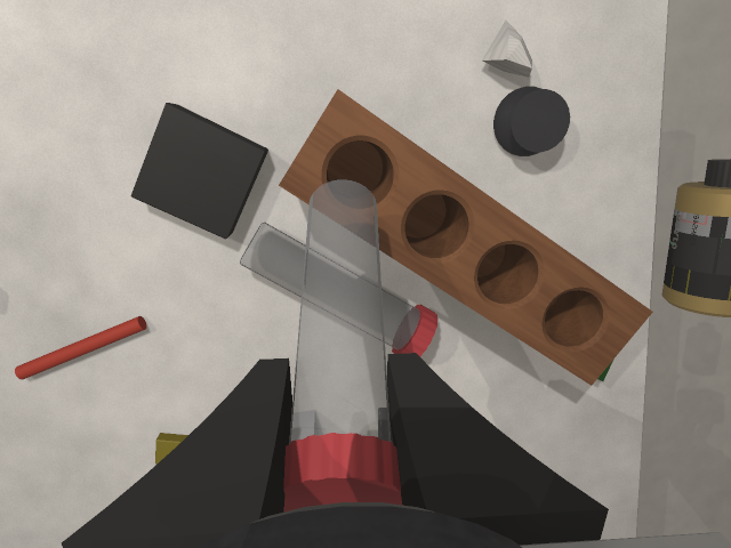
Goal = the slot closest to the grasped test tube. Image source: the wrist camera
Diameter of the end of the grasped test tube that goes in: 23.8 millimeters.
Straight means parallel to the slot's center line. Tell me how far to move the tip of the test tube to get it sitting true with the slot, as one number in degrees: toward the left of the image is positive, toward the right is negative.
2°
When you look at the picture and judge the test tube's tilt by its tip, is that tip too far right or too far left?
The tip is too far right.
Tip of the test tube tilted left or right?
Right
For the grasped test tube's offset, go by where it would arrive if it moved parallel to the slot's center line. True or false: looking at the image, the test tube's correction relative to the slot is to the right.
True
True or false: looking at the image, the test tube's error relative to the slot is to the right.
False
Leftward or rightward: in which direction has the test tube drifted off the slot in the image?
Leftward
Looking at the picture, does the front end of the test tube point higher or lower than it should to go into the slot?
higher
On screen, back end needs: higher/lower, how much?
Higher, 32°
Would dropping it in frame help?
No
